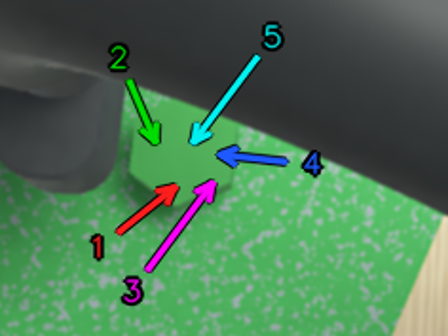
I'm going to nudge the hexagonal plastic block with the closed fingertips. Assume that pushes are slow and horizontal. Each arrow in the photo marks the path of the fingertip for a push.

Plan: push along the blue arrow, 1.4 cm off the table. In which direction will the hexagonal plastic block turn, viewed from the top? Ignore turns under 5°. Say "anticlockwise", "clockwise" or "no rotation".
no rotation
